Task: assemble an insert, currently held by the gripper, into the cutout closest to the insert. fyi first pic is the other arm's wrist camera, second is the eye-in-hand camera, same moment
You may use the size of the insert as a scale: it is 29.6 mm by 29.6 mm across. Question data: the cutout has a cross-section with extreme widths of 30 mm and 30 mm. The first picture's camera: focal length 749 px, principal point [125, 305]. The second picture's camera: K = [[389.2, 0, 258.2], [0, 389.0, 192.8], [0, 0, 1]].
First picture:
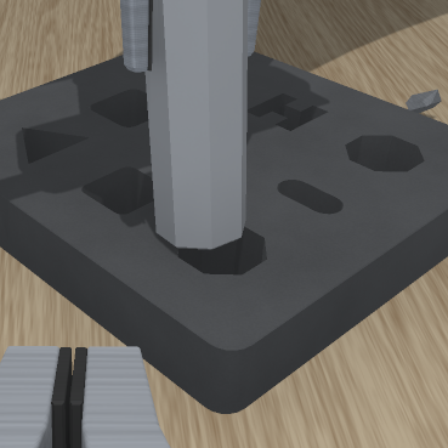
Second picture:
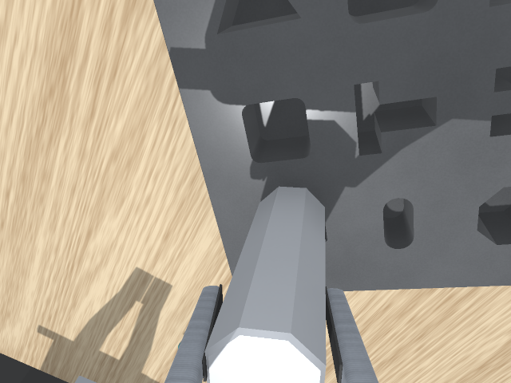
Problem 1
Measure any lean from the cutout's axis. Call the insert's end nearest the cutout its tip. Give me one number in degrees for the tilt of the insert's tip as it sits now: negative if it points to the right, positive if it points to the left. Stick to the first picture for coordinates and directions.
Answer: -4°
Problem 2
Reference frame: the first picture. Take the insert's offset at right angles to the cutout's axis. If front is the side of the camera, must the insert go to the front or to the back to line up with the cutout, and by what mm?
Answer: To the front, 7.2 mm.
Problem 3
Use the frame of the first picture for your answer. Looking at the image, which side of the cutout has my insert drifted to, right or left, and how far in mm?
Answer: Left, 7.5 mm
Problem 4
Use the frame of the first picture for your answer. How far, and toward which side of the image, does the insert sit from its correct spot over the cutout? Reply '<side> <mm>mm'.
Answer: left 7.5mm
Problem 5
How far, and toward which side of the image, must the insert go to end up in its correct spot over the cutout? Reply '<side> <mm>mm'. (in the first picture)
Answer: right 7.5mm
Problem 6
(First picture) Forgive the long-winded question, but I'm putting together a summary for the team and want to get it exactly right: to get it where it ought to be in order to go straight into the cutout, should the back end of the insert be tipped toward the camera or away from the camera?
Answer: Toward
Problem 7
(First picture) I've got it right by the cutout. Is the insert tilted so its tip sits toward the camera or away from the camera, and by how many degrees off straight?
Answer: Tip toward the camera, 5°
